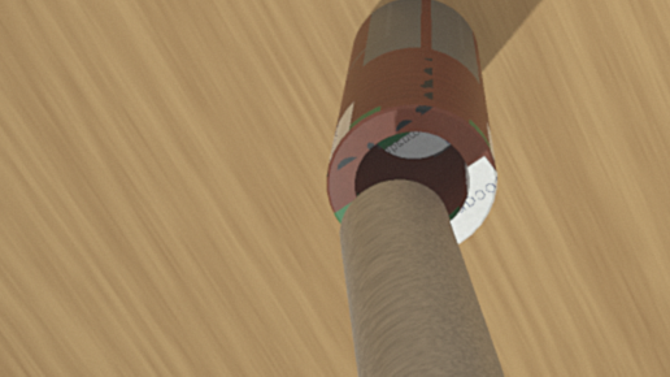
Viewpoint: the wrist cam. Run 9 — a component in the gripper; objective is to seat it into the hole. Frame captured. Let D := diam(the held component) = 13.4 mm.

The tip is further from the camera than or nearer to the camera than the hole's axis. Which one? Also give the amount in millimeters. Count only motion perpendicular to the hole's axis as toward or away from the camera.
0 mm
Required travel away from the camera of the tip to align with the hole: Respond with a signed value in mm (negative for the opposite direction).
0
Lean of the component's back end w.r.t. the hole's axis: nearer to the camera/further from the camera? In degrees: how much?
Nearer, 1 degree
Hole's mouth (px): (412, 184)
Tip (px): (394, 229)
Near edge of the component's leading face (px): (396, 180)
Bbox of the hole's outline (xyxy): [354, 131, 470, 235]
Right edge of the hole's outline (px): (470, 185)
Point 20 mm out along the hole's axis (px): (410, 264)
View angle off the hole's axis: 27 degrees
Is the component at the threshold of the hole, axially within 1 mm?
No
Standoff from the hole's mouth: 13 mm
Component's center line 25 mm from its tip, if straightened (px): (387, 357)
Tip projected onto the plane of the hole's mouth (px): (397, 181)
